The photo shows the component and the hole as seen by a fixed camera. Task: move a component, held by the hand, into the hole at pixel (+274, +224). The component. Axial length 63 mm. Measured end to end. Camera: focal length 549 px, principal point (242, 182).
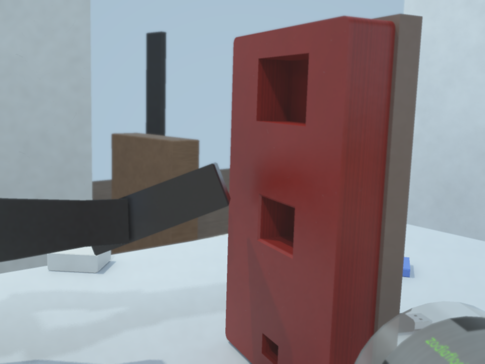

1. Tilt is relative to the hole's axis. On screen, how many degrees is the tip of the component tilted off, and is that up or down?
17°, up

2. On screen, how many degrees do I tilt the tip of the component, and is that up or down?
17°, down

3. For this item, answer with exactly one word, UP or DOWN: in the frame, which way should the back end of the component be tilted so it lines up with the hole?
UP

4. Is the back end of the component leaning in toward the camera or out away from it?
away

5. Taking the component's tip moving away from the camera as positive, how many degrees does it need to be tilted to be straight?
28°

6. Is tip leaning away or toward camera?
toward

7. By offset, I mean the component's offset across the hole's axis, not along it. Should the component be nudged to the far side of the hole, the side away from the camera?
No

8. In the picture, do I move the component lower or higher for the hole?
Move it lower in the picture.

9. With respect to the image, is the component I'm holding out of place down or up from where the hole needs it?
up
